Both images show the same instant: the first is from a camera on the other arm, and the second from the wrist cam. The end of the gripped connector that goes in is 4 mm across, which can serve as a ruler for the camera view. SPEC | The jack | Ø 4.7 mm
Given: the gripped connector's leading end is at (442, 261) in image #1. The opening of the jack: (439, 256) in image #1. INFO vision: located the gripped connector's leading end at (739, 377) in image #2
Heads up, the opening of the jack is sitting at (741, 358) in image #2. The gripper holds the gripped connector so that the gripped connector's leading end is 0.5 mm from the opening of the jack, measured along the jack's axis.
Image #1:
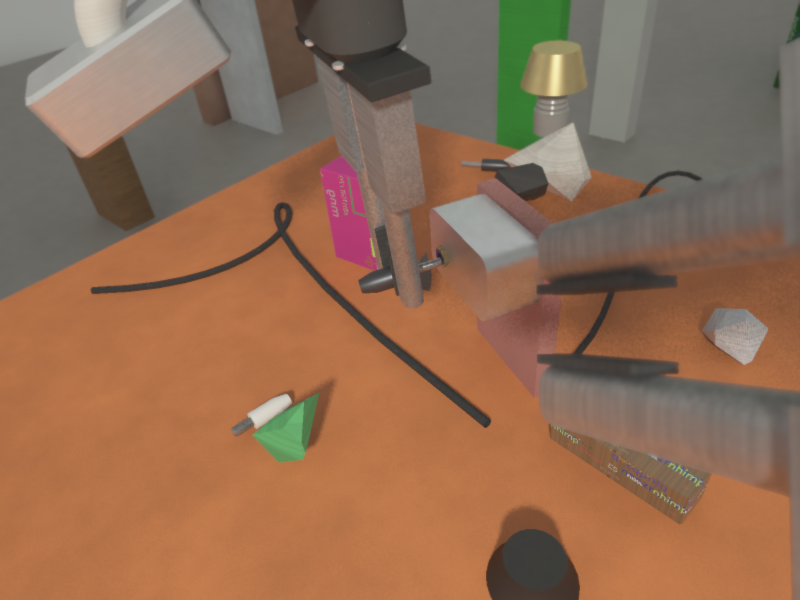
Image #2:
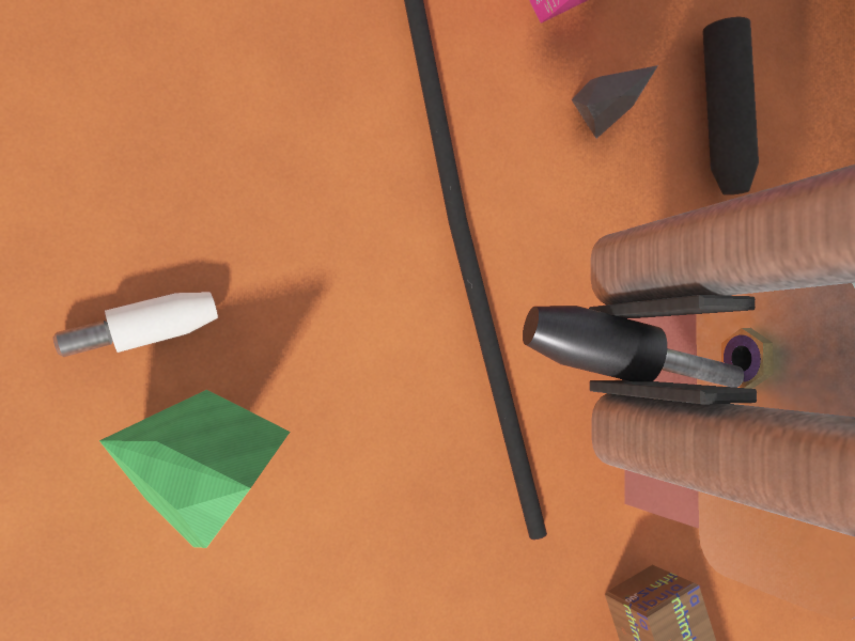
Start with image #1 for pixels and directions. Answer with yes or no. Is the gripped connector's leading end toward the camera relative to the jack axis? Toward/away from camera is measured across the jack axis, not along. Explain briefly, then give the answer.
Image #1: tip at (442, 261), jack at (439, 256)
Image #2: tip at (739, 377), jack at (741, 358)
Let g be the gap along the axis, d the offset away from image #1's camera, and s the offset downward in image #1
s ≈ 2.2 mm
In image #1 it looks -0.4 mm out along the axis: 0.94 g + 0.34 d = -0.4
In image #2 it looks 3.5 mm across the axis (down is positive): -0.8 d + 0.6 s = 3.5
Solving: g = 0.6 mm, d = -2.7 mm
Answer: Yes
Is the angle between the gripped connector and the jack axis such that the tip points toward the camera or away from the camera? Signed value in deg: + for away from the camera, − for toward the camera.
-16
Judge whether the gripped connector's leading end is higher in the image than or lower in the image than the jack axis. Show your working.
Tip at (442, 261), jack at (439, 256)
Gap along the axis ≈ 0.5 mm
Pushed straight in, it lands at (443, 260)
Its miss has a component of 4.6 px down in the image
Scale that way ≈ 2.09 px/mm
Offset = 4.6 / 2.09 = 2.2 mm
Answer: Lower
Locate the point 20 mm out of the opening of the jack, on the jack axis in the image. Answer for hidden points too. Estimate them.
(401, 269)
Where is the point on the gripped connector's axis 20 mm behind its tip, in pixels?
(401, 273)
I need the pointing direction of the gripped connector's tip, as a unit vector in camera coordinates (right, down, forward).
[0.95, -0.30, -0.02]
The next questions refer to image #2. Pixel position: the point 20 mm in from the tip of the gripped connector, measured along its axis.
(640, 353)
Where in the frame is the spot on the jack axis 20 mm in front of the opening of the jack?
(651, 358)
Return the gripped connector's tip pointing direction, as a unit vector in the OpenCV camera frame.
[0.95, 0.23, 0.19]
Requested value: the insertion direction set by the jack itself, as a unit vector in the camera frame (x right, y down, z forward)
[0.93, 0.02, 0.37]
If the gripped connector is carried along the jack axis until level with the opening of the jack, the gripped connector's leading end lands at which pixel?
(741, 377)
